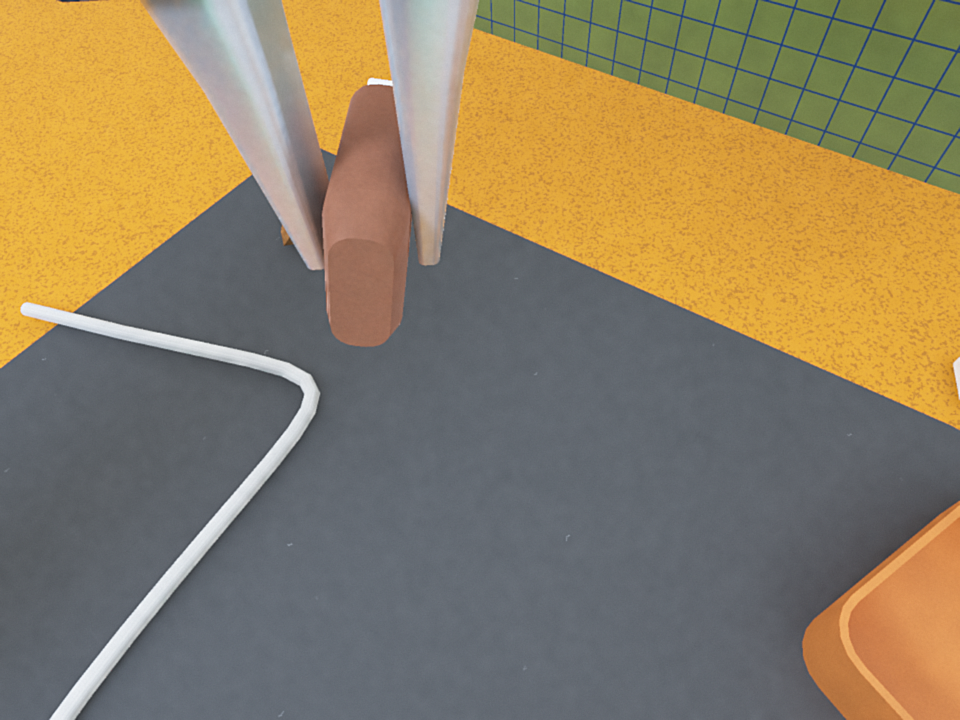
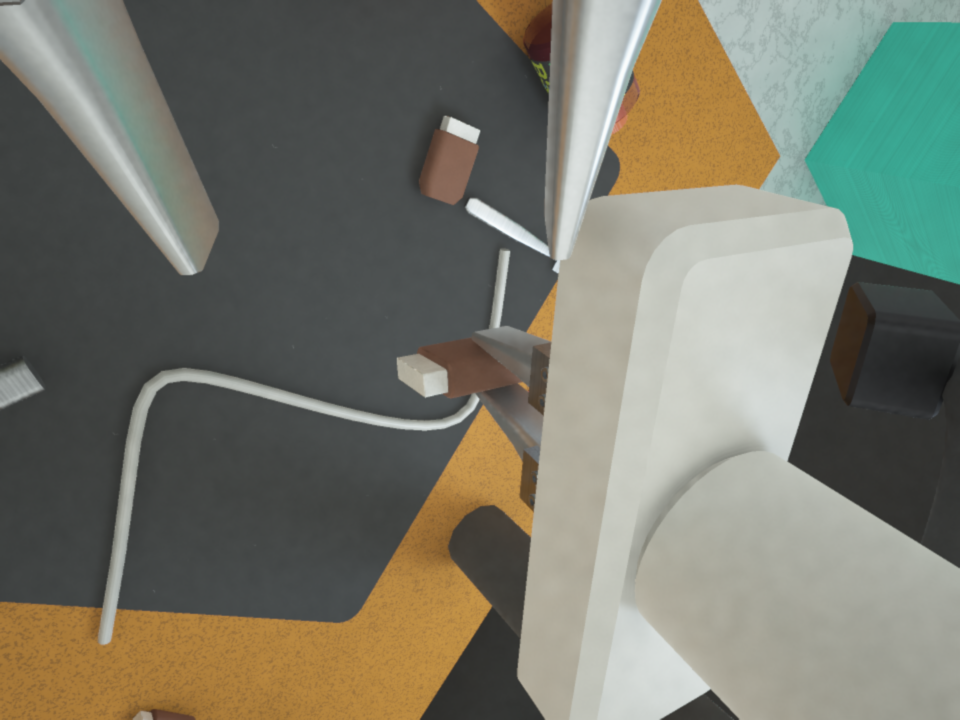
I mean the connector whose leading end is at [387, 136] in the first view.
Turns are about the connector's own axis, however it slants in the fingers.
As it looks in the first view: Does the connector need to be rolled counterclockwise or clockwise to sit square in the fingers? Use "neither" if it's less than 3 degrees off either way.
counterclockwise

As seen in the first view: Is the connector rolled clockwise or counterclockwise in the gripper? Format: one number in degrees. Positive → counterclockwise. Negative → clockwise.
-11

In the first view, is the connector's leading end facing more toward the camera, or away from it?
away

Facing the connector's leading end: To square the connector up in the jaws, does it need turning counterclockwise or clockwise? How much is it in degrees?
clockwise, 11 degrees
